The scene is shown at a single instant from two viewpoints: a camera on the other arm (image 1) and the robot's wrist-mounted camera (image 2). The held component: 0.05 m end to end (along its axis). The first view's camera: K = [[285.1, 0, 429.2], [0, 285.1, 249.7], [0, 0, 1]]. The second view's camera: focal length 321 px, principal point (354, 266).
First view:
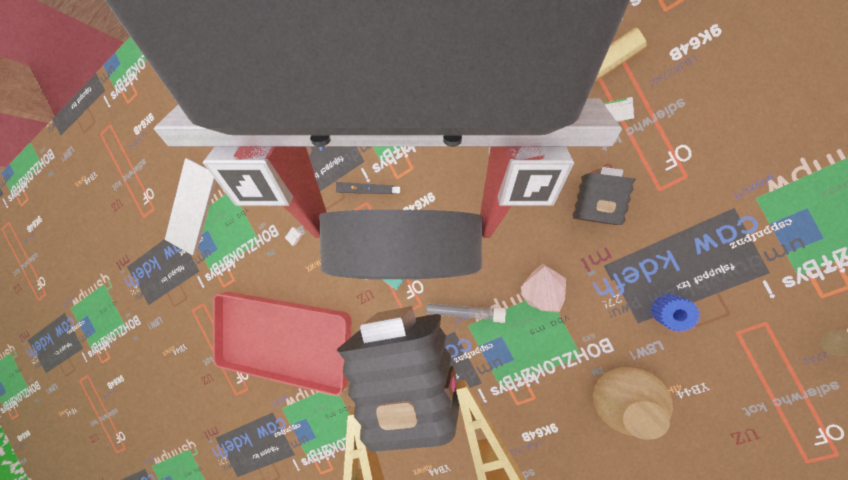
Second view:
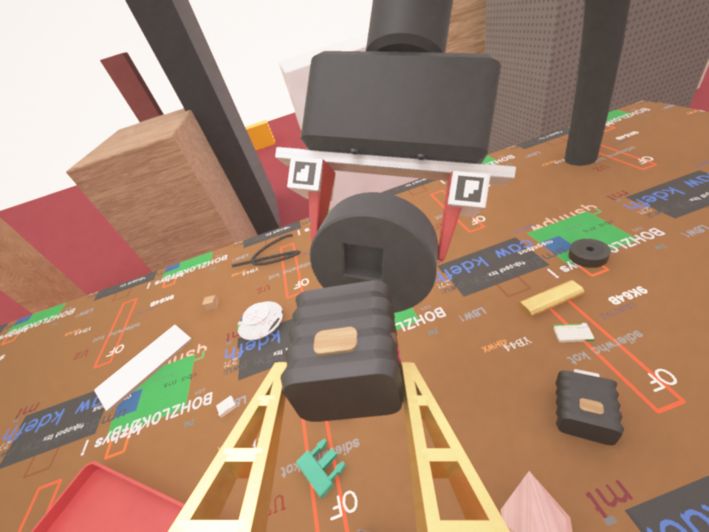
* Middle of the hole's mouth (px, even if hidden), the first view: (392, 270)
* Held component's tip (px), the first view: (387, 314)
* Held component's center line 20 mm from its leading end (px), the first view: (398, 359)
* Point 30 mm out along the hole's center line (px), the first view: (393, 342)
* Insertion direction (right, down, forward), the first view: [0.00, -1.00, -0.04]
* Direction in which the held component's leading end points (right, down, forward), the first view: [-0.24, -0.97, -0.03]
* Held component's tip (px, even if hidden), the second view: (346, 298)
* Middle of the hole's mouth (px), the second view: (362, 263)
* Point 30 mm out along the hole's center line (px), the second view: (347, 305)
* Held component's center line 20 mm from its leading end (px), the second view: (345, 332)
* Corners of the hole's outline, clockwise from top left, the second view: (343, 244), (382, 250), (381, 280), (344, 274)
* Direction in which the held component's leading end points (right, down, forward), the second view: [0.00, -0.64, 0.77]
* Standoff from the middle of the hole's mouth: 20.0 mm
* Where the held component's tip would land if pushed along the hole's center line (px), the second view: (356, 271)
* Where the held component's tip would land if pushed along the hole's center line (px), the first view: (387, 268)
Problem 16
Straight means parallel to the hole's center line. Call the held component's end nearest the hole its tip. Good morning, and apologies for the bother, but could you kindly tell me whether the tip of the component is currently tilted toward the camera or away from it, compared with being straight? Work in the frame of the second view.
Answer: Away
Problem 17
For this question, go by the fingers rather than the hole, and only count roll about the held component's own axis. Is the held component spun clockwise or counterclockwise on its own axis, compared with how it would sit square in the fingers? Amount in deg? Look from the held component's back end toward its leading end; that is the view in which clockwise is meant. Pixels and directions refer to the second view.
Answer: 12 deg counterclockwise
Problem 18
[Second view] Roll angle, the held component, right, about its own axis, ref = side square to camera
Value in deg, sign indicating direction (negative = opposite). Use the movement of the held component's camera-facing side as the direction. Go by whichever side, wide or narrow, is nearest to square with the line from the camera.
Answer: -14
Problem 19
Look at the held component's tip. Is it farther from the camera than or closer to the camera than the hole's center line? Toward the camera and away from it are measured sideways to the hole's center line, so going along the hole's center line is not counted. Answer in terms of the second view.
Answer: Farther
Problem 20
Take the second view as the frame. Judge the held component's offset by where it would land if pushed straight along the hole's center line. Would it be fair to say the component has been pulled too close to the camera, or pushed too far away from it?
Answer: pushed
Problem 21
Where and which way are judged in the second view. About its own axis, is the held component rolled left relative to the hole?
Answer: Yes
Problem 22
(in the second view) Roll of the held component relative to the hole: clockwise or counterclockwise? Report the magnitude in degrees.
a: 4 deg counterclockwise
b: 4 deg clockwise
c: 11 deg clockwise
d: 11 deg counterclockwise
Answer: d
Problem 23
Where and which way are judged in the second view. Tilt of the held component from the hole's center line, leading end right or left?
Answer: Left
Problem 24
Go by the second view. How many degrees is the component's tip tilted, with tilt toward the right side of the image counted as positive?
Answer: -13°
